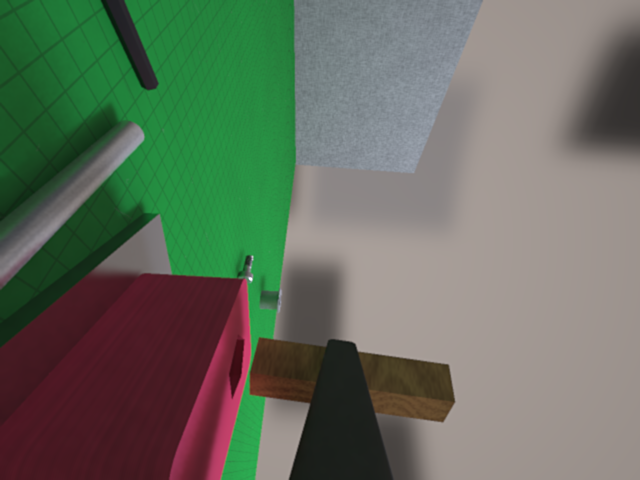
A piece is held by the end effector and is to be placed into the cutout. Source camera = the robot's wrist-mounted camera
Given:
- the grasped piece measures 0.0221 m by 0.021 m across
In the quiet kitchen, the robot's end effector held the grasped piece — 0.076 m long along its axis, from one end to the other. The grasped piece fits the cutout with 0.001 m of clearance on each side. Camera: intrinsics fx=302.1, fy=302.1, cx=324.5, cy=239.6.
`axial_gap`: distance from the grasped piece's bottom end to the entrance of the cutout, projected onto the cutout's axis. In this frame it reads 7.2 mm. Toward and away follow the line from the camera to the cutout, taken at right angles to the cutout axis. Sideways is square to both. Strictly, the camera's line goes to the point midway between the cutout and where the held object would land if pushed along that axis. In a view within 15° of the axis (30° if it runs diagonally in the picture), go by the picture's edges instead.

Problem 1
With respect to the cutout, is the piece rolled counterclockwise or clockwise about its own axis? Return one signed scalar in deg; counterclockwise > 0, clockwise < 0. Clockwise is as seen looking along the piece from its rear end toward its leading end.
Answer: +2

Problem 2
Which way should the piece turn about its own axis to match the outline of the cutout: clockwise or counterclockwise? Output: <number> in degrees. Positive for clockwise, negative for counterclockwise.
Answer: +2

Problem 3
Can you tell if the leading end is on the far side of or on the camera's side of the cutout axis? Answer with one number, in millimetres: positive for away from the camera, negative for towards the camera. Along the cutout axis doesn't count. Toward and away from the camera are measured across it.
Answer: +0.7

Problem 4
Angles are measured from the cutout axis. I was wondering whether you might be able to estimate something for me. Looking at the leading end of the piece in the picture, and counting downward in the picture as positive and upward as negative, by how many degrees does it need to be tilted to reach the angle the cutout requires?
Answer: +5°

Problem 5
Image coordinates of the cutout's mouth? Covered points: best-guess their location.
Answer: (237, 364)

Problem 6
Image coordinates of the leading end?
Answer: (256, 362)

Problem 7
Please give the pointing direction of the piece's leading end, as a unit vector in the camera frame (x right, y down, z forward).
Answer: [-0.99, -0.14, 0.00]

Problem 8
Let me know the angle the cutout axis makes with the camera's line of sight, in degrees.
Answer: 78

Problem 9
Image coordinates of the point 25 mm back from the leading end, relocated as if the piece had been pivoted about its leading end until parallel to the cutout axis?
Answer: (318, 365)

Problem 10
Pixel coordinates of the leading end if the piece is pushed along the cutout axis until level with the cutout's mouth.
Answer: (238, 362)
